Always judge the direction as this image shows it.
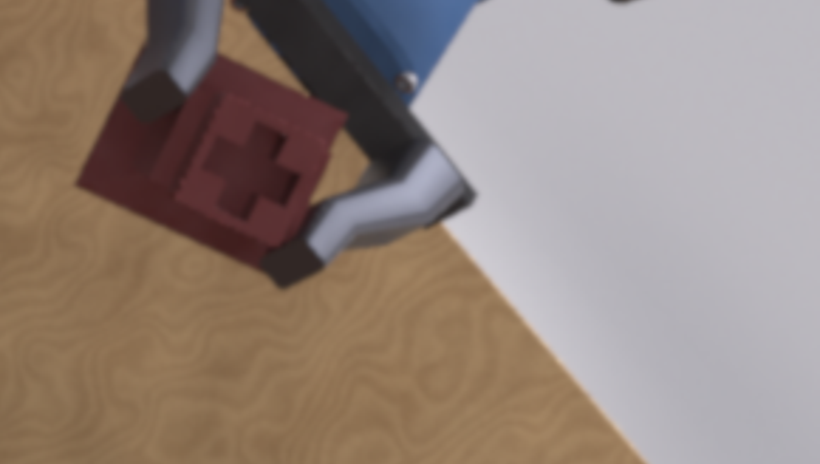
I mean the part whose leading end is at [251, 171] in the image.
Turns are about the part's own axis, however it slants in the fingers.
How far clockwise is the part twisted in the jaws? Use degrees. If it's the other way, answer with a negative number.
-24

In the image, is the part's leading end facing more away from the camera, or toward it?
Toward

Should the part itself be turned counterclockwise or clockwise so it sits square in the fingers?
Clockwise
